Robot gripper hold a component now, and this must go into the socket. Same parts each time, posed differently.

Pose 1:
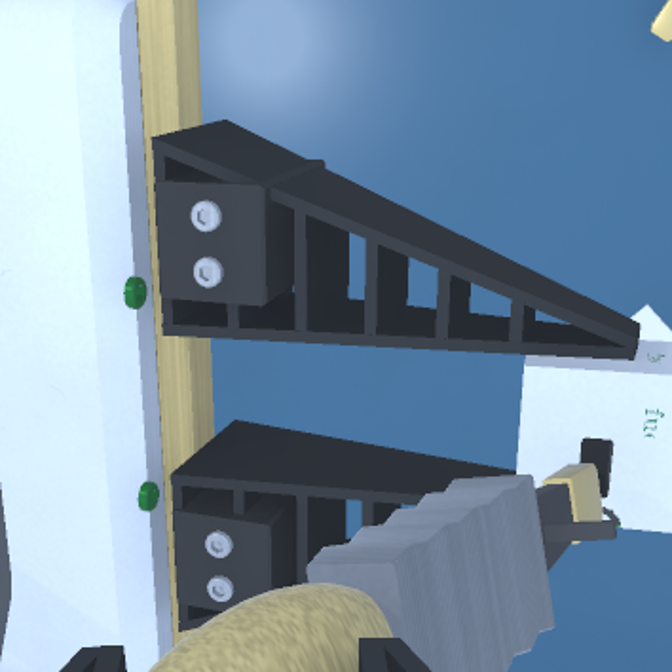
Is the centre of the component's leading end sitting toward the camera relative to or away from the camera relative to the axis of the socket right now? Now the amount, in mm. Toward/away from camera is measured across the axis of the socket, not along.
Away, 1 mm
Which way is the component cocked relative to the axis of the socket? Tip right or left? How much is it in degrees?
Right, 17°
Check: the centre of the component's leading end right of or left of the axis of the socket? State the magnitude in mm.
Left, 1 mm
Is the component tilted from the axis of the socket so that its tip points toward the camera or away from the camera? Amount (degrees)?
Away, 10°
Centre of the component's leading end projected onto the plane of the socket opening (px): [589, 478]
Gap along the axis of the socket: 5 mm

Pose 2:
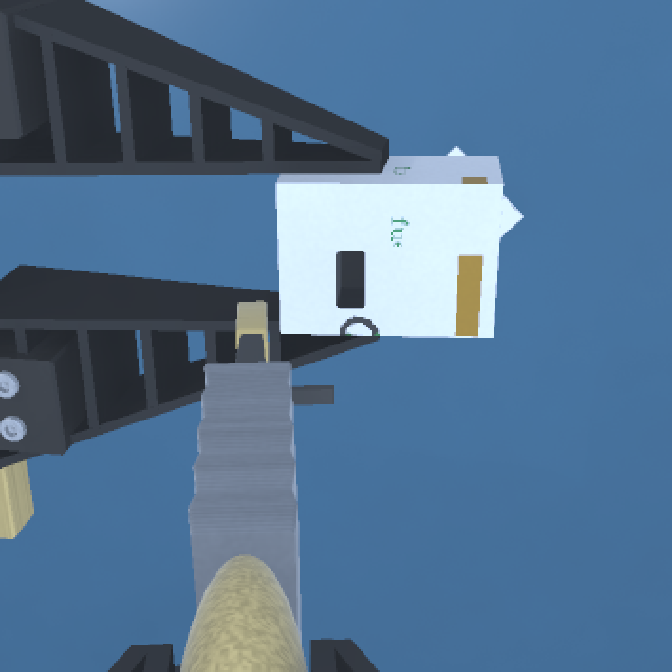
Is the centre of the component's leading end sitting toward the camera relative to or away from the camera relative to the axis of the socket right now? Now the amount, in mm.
Away, 6 mm
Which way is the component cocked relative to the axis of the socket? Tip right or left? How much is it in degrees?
Left, 8°
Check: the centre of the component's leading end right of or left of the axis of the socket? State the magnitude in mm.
Left, 11 mm
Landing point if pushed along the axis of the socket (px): [264, 296]
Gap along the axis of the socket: 11 mm

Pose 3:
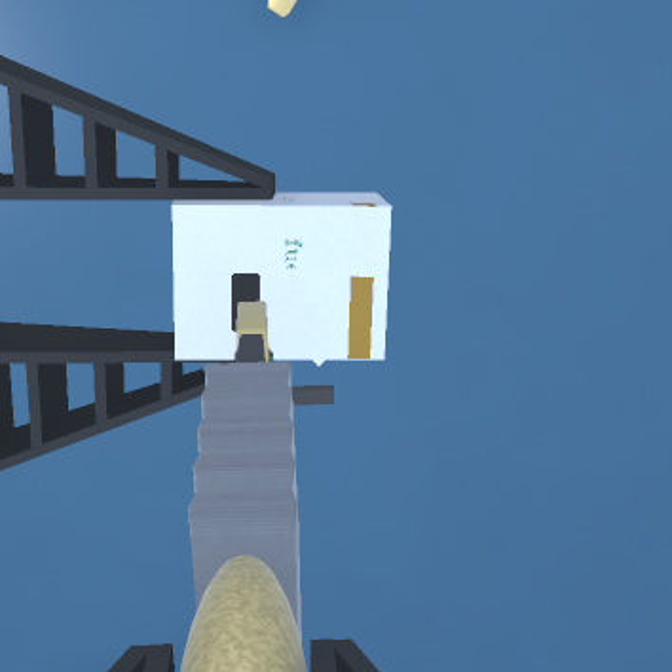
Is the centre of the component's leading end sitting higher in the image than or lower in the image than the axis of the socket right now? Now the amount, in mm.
Lower, 1 mm
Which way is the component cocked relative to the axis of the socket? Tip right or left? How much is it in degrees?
Right, 2°
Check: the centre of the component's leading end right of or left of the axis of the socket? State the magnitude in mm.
Right, 1 mm
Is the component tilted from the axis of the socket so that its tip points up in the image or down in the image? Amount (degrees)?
Up, 10°
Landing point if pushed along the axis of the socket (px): [251, 309]
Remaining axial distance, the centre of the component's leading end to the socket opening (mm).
Unclear from nearly end-on: about 3 to 20 mm. A side view would help.

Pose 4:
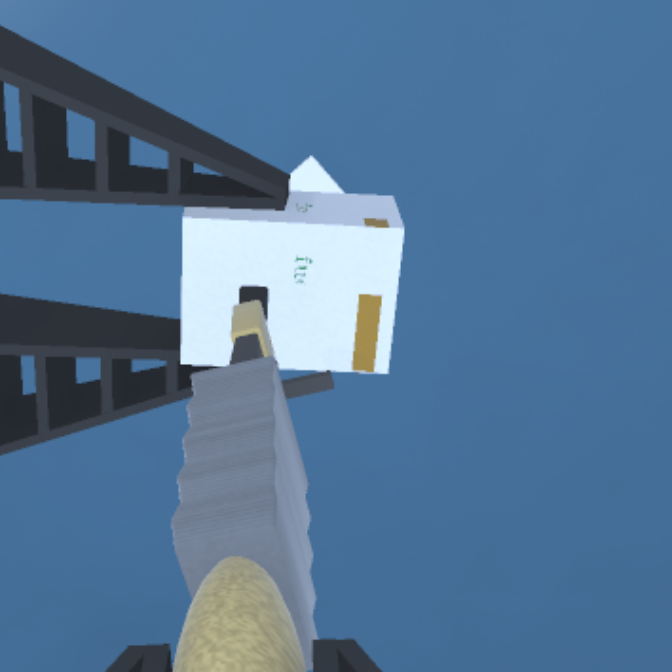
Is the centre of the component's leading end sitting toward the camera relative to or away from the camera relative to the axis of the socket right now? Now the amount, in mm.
Toward, 2 mm
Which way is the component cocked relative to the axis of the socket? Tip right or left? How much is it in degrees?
0°
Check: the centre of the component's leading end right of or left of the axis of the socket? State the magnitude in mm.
0 mm
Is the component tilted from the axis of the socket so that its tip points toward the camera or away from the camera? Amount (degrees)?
0°
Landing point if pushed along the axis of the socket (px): [254, 300]
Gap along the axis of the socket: 9 mm

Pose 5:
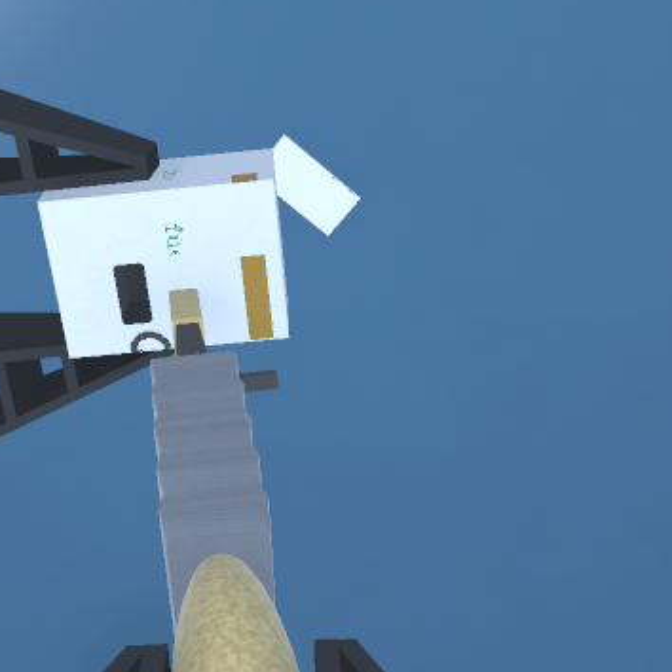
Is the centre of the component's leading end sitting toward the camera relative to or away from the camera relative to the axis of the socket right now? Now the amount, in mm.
0 mm
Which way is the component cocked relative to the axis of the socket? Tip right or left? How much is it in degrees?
Left, 7°
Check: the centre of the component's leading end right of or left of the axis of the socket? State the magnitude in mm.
Right, 7 mm
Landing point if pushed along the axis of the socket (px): [185, 307]
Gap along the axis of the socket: 2 mm

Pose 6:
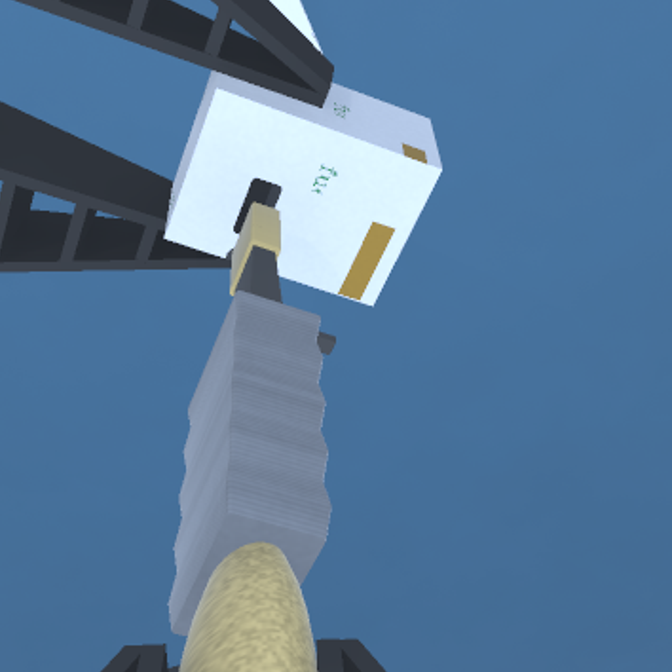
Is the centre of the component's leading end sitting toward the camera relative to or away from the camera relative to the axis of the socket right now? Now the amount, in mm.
0 mm
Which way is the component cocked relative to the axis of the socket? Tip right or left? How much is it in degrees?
0°
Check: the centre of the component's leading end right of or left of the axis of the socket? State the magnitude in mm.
0 mm
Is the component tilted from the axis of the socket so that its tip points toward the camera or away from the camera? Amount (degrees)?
0°
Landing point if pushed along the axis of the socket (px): [256, 209]
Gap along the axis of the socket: 5 mm

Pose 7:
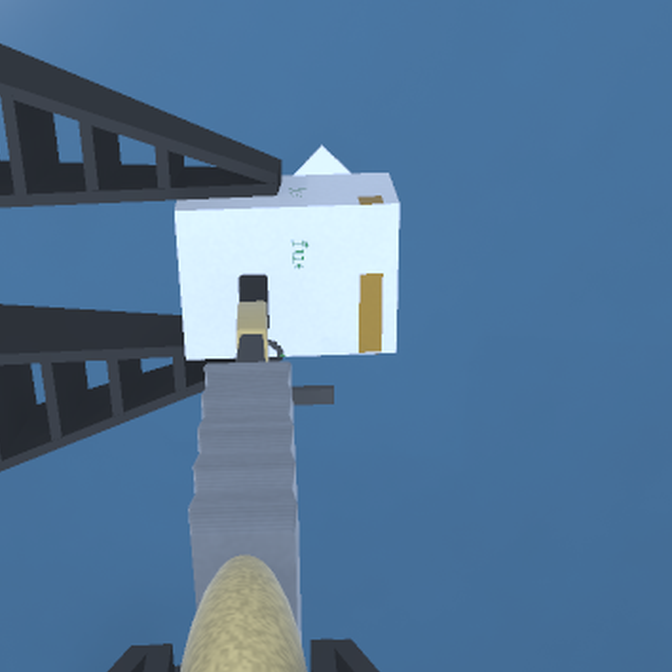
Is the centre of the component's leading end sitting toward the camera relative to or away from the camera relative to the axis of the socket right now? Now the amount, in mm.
0 mm
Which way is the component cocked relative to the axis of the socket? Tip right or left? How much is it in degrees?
0°
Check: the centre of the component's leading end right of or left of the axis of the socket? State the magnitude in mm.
0 mm
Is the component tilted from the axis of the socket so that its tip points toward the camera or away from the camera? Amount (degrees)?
0°
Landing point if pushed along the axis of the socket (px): [253, 303]
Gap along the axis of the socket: 8 mm
